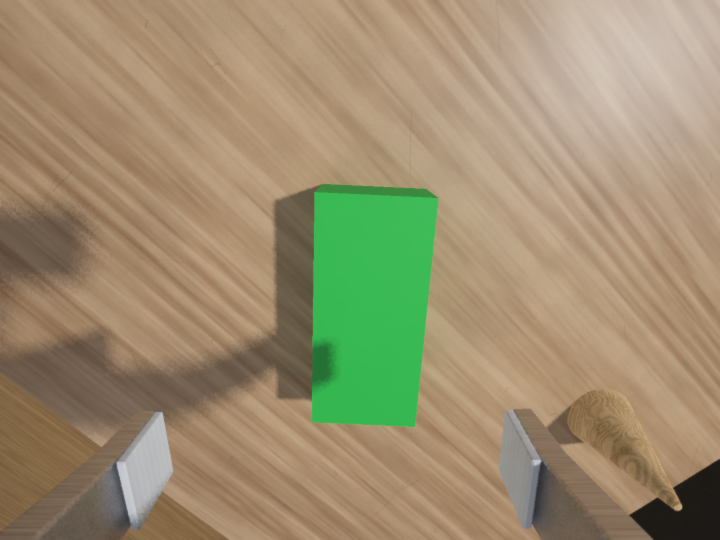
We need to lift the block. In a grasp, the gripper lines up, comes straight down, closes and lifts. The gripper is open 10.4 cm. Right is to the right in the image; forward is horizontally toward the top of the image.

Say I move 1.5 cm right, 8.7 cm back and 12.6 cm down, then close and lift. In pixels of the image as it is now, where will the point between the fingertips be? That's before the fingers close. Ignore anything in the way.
(372, 417)

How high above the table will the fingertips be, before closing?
1.2 cm

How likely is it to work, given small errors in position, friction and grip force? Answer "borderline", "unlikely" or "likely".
unlikely
